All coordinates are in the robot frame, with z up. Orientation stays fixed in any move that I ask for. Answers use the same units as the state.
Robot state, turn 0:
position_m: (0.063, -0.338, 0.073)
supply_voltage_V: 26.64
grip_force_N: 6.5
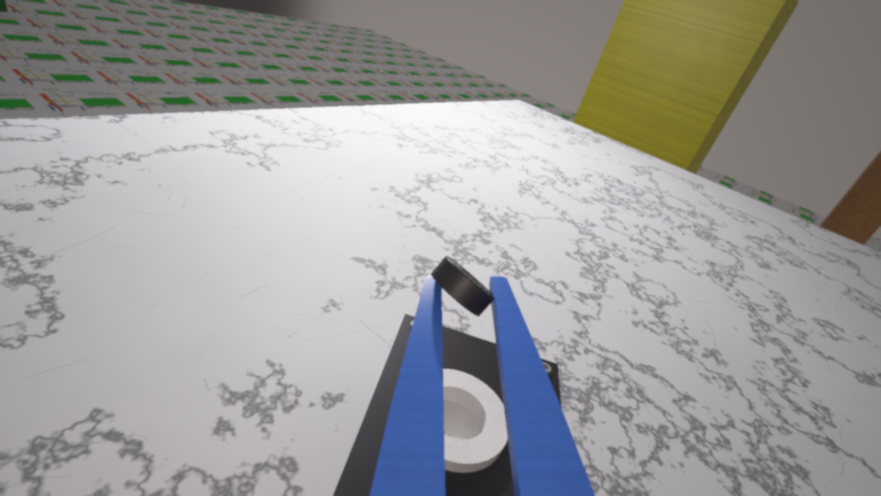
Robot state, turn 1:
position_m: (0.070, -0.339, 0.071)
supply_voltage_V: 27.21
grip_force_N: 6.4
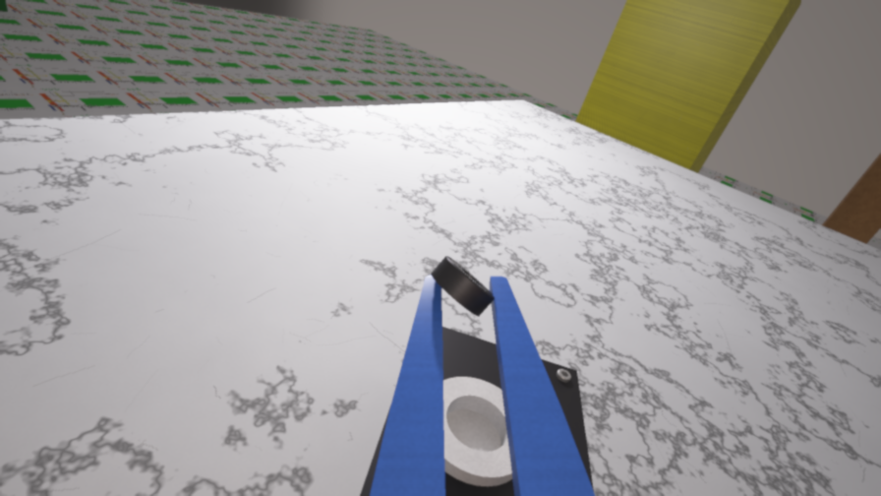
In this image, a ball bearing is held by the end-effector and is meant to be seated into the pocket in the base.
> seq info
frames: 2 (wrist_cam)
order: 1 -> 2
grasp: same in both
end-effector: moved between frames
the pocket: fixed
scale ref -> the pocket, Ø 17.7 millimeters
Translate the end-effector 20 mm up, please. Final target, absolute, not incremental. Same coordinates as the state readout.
(0.070, -0.339, 0.091)
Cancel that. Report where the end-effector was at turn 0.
(0.063, -0.338, 0.073)
